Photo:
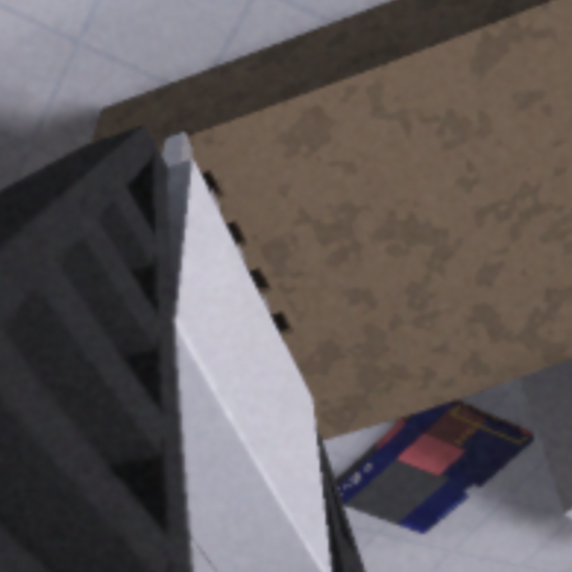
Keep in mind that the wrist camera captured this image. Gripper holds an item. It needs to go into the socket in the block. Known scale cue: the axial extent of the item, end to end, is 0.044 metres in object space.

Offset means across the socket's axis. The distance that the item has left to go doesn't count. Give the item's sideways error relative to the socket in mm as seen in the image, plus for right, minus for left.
-2.5 mm

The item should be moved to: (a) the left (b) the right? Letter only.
b

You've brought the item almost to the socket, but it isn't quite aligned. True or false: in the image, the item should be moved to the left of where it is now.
False

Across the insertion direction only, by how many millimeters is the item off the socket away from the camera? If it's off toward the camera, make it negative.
-7.5 mm

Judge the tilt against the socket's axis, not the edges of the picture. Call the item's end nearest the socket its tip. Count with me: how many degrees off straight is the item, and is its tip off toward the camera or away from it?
5 degrees, away from the camera.

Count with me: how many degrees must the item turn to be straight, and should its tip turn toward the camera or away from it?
5 degrees, toward the camera.
